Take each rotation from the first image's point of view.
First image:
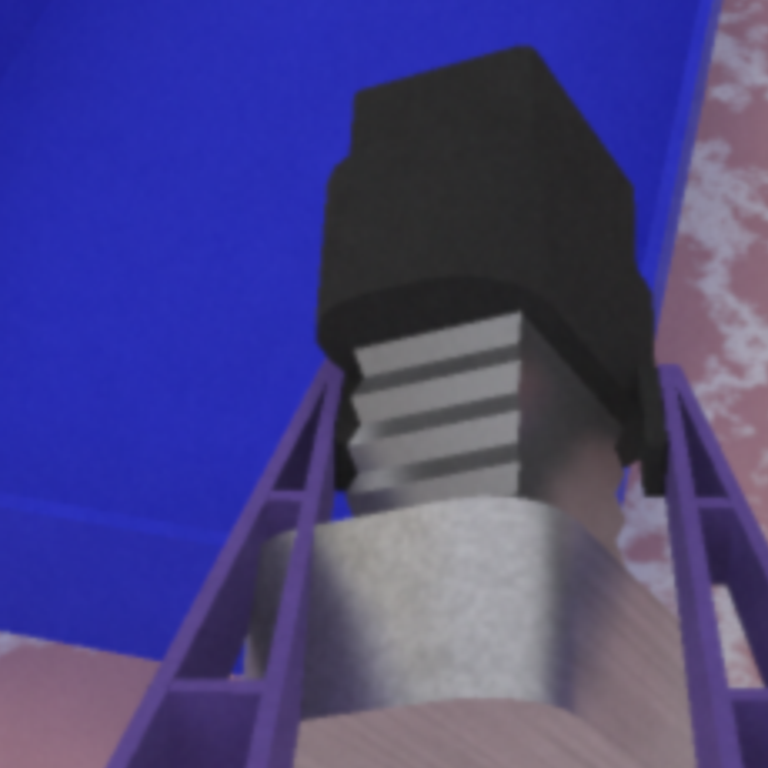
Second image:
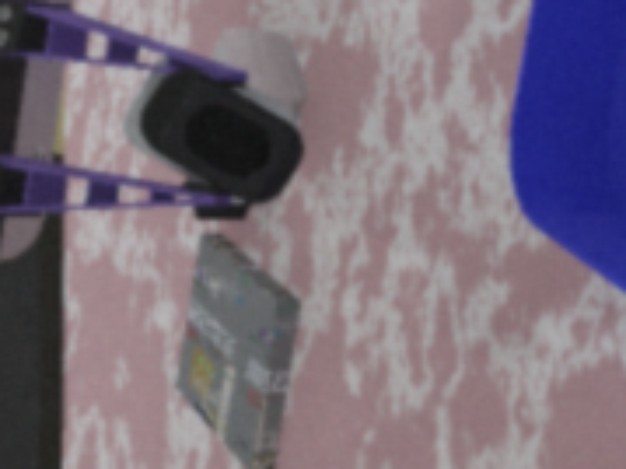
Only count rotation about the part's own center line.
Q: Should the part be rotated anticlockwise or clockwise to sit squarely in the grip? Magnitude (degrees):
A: clockwise, 26 degrees
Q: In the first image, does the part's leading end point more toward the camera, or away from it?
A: away
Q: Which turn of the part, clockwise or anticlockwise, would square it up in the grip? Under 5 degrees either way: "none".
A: clockwise
